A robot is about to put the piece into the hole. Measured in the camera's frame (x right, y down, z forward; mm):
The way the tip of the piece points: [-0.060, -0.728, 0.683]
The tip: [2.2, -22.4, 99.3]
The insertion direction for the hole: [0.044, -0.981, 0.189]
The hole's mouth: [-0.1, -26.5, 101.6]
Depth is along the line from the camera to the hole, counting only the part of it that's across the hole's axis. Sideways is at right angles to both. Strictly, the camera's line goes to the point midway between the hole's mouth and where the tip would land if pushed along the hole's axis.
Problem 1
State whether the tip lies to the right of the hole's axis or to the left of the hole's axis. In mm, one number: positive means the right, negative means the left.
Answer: +3
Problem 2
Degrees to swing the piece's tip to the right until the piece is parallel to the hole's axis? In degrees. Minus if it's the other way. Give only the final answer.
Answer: +5
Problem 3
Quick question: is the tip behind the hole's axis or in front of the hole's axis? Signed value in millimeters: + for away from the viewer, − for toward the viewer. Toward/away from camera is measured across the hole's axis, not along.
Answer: -2
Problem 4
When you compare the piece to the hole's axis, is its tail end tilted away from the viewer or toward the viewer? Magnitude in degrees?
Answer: Toward, 32°
